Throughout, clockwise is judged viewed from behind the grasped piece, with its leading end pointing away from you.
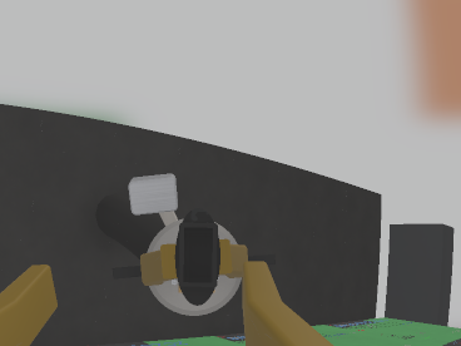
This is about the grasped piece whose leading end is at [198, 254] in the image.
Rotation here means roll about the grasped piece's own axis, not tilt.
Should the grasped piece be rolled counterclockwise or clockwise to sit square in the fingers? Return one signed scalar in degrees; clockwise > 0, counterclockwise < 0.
6

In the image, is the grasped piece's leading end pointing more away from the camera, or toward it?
Toward
